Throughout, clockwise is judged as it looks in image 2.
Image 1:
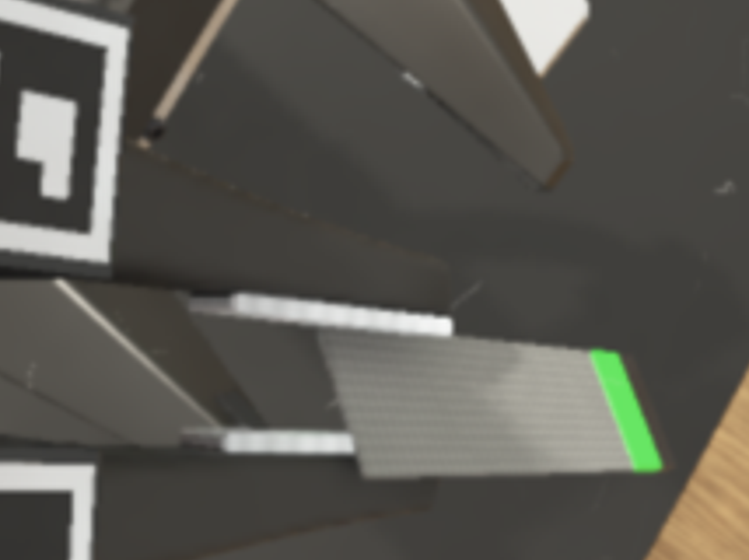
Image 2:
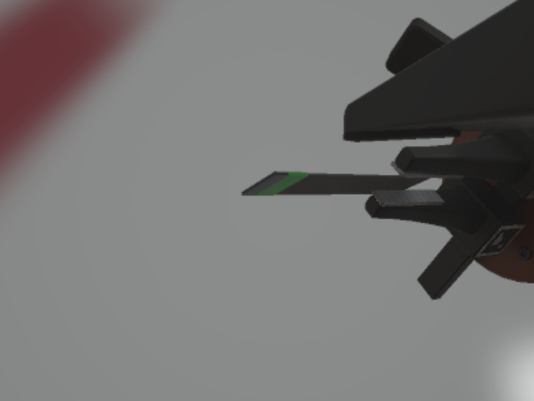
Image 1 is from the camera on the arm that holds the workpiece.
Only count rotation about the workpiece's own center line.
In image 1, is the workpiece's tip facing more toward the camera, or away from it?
away
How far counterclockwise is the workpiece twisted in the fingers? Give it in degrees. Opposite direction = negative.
-29
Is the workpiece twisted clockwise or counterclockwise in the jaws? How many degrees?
clockwise, 29°
